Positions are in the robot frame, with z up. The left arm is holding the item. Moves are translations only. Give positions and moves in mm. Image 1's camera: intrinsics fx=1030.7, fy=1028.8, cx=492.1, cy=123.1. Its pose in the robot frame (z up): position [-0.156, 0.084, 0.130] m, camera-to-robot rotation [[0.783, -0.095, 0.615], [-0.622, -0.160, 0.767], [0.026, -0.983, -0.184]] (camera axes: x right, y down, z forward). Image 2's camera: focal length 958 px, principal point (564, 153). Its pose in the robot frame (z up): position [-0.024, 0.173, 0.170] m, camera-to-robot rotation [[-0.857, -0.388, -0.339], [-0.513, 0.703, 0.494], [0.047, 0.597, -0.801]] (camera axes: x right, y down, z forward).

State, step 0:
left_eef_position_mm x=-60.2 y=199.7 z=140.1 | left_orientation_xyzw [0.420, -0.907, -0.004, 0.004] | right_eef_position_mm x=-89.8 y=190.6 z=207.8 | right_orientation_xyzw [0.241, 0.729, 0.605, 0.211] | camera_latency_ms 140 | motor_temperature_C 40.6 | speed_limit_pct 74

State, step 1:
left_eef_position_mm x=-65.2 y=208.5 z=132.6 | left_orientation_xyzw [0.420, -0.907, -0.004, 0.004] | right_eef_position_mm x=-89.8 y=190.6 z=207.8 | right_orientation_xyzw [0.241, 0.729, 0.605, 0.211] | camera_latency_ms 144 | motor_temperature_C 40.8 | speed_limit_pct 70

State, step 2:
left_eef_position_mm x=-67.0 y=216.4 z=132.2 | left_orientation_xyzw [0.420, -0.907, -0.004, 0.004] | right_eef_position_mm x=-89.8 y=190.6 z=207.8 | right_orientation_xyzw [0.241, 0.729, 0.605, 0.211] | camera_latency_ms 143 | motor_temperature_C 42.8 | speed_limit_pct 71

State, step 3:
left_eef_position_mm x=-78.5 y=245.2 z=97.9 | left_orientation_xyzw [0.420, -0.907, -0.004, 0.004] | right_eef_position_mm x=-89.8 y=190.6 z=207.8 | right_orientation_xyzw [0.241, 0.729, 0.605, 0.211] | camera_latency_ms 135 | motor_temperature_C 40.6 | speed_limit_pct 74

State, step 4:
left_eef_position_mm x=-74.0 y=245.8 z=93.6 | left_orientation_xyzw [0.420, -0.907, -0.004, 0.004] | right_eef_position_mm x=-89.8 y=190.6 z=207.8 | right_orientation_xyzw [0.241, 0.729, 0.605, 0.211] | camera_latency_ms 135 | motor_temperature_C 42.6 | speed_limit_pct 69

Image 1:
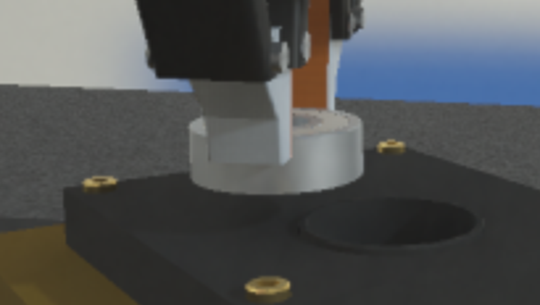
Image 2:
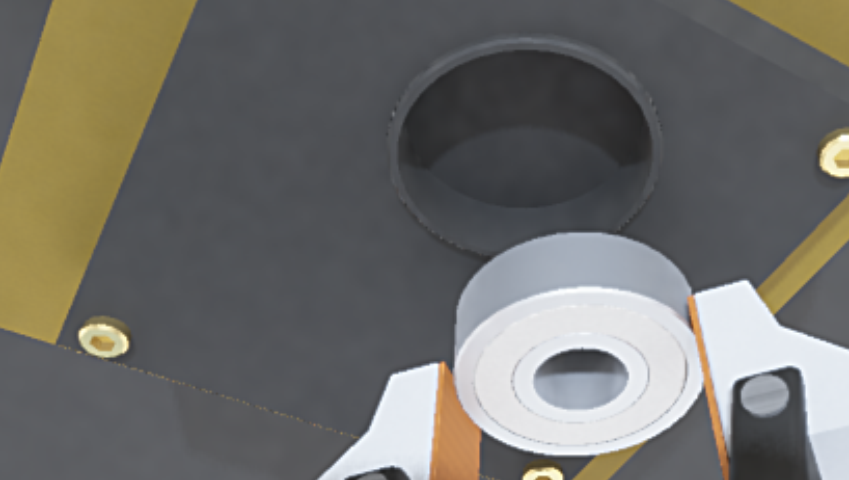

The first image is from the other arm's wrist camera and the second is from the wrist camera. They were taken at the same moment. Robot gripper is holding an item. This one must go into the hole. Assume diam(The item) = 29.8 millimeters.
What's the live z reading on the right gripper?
207.8
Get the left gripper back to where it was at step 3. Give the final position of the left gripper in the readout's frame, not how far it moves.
x=-78.5 y=245.2 z=97.9
